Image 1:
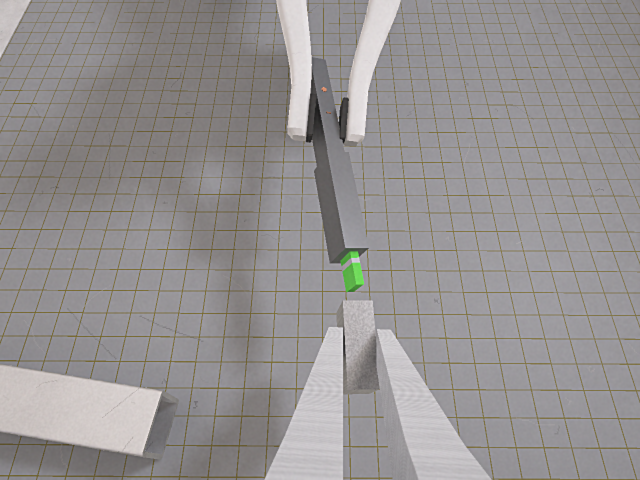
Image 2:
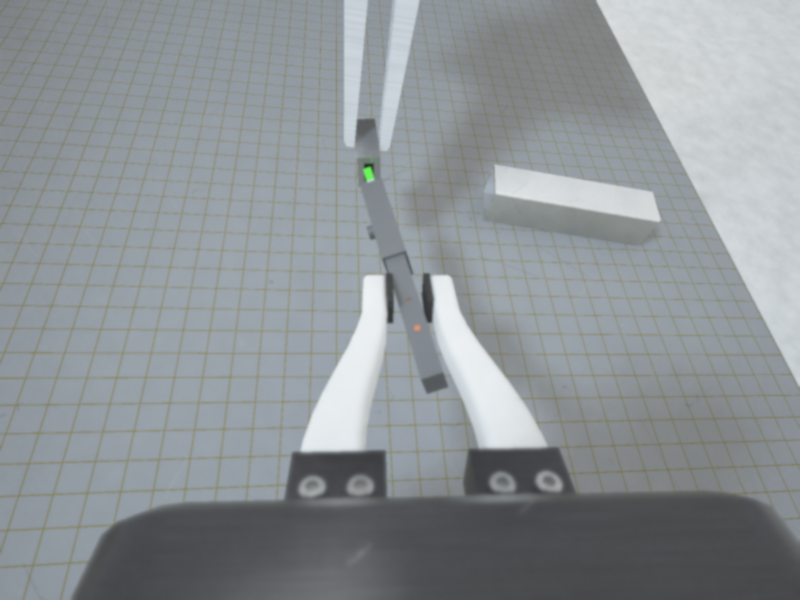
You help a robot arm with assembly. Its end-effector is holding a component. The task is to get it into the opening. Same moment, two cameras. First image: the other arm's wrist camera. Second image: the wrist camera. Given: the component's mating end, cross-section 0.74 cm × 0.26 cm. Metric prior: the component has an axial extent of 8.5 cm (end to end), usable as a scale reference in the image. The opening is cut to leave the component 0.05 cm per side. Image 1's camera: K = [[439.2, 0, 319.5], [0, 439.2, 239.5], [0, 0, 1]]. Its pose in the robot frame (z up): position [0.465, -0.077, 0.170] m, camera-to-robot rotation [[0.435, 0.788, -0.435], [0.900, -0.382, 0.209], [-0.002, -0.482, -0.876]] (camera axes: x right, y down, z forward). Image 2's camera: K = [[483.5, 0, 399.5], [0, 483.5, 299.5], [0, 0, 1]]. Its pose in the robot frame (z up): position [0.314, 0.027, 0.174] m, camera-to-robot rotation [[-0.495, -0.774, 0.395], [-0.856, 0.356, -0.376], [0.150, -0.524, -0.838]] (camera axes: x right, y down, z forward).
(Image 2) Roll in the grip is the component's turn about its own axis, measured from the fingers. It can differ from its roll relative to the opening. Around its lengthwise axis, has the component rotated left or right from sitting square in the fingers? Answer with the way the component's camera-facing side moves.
left
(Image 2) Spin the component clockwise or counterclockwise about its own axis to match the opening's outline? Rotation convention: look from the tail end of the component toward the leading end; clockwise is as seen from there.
clockwise
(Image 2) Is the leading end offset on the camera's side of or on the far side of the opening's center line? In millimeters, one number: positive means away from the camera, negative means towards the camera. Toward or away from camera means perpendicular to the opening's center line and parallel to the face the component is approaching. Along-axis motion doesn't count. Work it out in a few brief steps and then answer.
Image 2: leading end at (369, 175), opening at (369, 172)
Image 1: leading end at (355, 288), opening at (353, 306)
Let g be the gap along the axis, d the offset away from image 2's camera, and s the offset to the right in image 2
s ≈ 0.0 mm
In image 2 it looks 1.0 mm out along the axis: 0.63 g + 0.77 d = 1.0
In image 1 it looks 5.3 mm out along the axis: 0.96 g - 0.25 d + 0.07 s = 5.3
Solving: g = 4.8 mm, d = -2.7 mm
So: -2.7
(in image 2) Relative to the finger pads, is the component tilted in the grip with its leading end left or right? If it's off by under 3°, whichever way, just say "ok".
left
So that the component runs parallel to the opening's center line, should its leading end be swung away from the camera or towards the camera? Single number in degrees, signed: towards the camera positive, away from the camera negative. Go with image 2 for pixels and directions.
0
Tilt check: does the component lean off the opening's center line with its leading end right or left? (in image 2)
left
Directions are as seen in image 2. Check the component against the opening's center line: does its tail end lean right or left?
right
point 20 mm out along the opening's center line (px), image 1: (349, 245)
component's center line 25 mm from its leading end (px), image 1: (340, 213)
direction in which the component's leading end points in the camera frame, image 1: [0.15, 0.91, -0.38]
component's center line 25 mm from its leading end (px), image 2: (384, 223)
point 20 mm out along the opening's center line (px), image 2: (373, 209)
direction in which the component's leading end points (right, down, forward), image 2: [-0.24, -0.78, 0.57]
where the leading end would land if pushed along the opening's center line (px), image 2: (368, 166)
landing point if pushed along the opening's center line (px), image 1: (356, 304)
